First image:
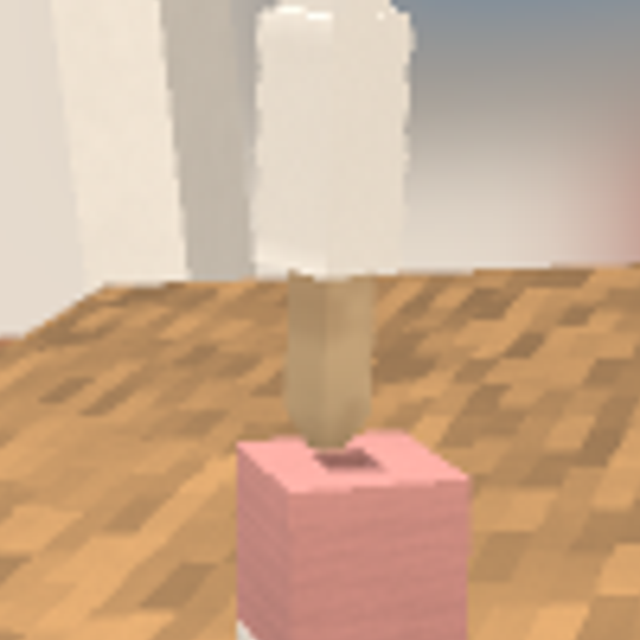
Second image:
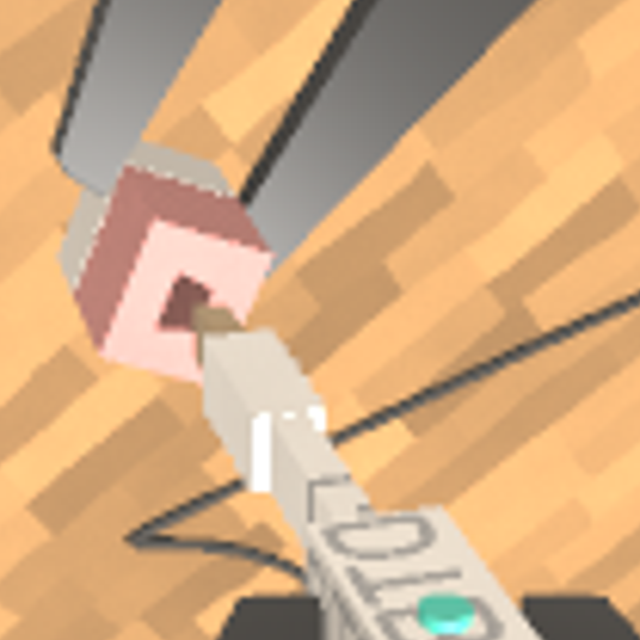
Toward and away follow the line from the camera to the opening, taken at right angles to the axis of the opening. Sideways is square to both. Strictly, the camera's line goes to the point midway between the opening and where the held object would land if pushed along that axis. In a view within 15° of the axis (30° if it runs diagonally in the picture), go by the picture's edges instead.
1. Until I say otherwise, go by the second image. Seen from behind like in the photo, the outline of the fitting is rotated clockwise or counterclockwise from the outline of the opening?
counterclockwise

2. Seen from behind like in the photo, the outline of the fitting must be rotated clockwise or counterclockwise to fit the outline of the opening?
clockwise

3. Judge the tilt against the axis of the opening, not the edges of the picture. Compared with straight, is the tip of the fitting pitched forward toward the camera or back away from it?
The tip is pitched back away from the camera.

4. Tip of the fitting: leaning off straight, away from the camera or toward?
Away

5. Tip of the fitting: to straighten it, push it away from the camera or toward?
Toward

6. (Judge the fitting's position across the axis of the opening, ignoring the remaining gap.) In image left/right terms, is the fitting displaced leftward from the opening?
No

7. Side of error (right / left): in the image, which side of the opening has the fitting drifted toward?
Right

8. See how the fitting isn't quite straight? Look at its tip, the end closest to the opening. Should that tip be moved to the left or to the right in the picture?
Right

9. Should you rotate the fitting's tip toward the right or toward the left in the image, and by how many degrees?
Toward the right, 2°

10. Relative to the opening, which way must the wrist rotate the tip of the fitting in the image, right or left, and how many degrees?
Right, 2 degrees

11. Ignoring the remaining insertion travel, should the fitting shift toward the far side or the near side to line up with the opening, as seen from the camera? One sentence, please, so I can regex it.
It should shift toward the near side.
